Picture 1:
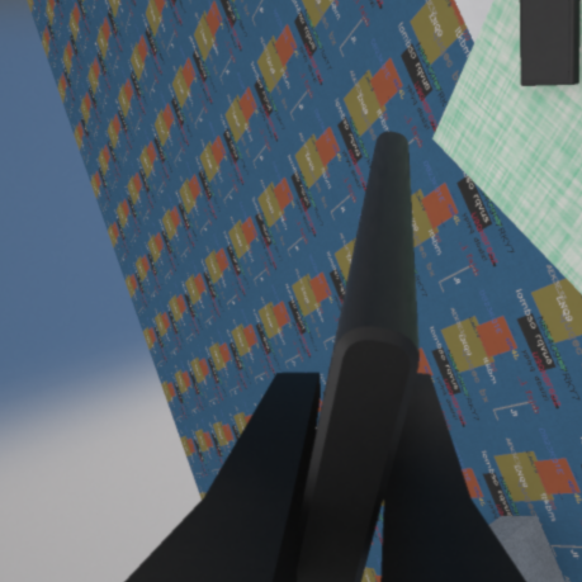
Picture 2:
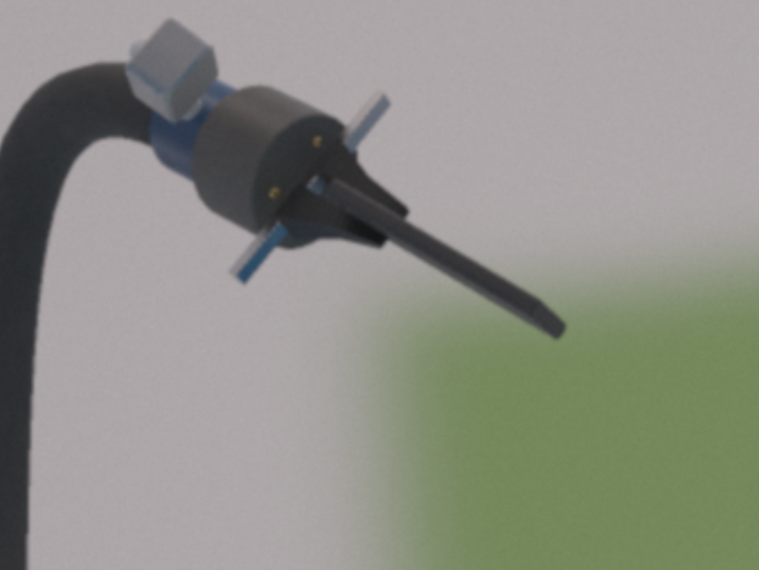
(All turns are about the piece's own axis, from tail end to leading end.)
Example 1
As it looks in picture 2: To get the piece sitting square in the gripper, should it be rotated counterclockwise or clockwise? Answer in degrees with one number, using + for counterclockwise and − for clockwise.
-12
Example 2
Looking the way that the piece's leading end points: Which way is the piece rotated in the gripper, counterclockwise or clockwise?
Clockwise
